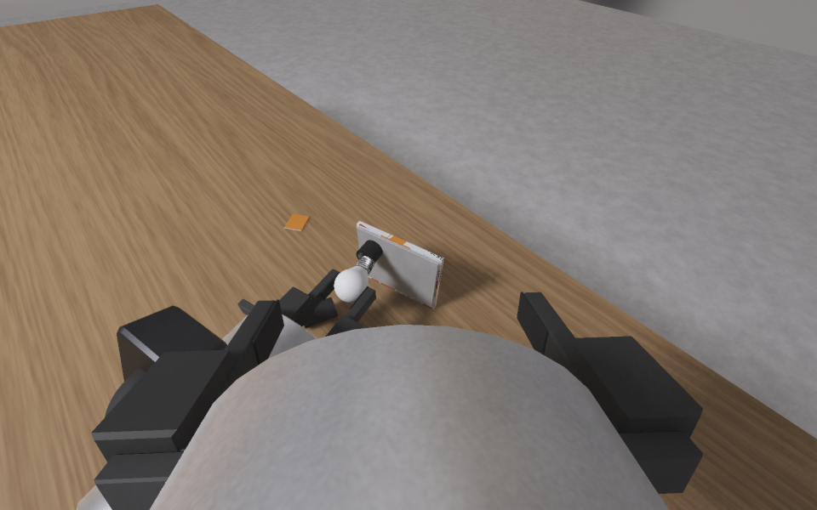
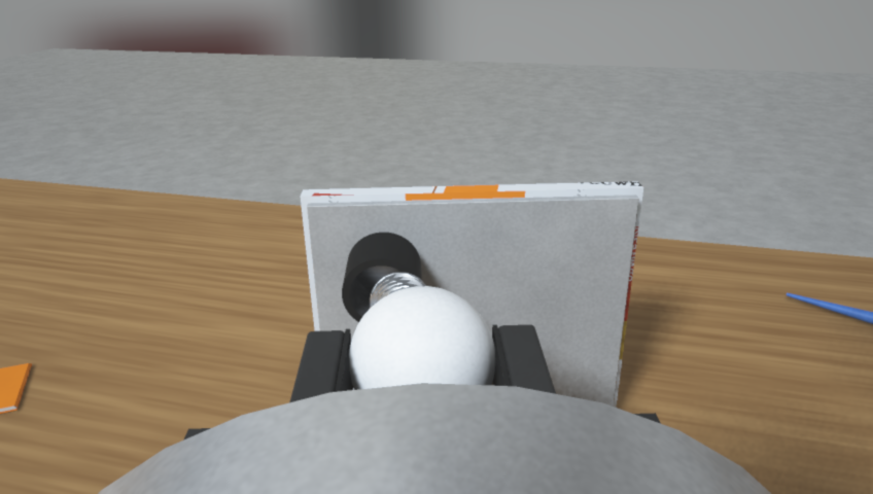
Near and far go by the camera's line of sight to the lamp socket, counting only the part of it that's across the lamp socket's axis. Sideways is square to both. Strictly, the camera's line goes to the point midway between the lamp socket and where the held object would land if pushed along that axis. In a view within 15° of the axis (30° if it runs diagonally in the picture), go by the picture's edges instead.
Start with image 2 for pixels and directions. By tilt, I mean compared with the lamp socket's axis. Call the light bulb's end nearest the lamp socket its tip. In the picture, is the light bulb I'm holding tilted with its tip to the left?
Yes

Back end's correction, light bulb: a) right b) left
b

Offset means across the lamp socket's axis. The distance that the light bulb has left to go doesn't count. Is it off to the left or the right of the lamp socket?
right

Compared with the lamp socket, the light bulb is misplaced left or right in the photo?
Right

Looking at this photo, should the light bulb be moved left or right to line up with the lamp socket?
It should be moved left.

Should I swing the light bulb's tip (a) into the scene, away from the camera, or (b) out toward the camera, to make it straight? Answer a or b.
b
